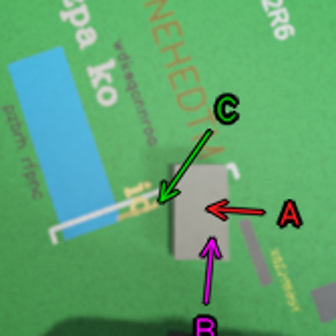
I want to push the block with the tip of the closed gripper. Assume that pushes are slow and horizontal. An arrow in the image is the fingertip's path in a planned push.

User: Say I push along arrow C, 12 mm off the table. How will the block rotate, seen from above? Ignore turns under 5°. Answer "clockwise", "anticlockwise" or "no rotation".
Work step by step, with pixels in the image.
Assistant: The push goes from [209, 131] to [161, 200].
In the image, it goes mostly down.
The center of mass is at [198, 209].
The push's line passes left of the center of mass.
Pushing down, left of the center of mass, turns it counterclockwise.
Answer: anticlockwise
